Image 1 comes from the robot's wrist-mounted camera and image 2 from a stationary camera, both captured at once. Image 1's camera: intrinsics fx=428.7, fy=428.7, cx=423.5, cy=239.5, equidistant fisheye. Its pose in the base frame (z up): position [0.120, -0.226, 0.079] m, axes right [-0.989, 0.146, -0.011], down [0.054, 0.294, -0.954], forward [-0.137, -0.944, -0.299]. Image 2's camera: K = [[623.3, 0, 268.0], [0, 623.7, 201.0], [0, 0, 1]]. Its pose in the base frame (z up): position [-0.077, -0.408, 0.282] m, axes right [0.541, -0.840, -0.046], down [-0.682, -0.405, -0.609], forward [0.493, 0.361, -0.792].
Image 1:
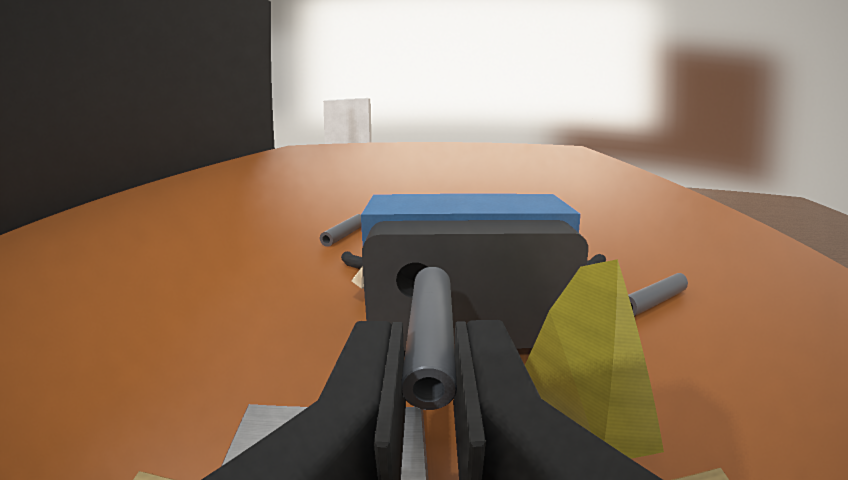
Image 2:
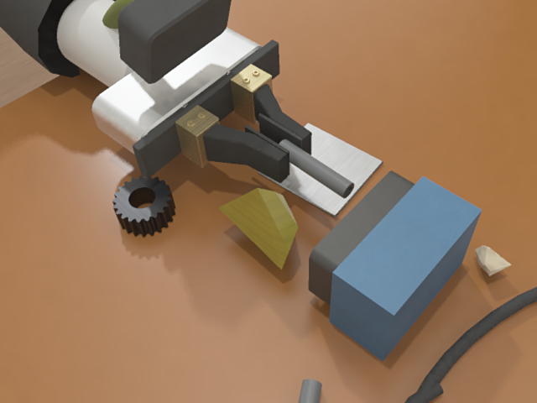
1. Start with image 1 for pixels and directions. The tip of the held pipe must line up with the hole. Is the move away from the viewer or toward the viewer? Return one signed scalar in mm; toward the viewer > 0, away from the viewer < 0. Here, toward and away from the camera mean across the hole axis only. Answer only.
-4.4
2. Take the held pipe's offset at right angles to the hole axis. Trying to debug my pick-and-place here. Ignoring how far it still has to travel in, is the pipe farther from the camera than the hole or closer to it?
Closer
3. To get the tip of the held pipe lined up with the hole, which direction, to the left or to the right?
left
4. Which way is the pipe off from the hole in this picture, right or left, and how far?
Right, 4.6 mm
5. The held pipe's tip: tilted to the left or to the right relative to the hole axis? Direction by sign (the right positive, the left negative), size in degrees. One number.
1.4
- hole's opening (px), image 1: [415, 280]
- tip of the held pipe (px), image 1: [432, 283]
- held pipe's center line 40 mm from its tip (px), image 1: [429, 371]
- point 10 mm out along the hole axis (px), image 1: [414, 295]
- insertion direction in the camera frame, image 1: [0.01, -0.30, 0.95]
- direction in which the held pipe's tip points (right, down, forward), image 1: [0.03, -0.29, 0.96]
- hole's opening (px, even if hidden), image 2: [373, 202]
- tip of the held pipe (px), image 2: [348, 190]
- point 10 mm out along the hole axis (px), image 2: [357, 192]
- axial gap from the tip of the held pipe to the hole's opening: 12.1 mm
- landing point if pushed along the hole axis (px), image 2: [368, 203]
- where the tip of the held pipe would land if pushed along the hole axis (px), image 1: [432, 266]
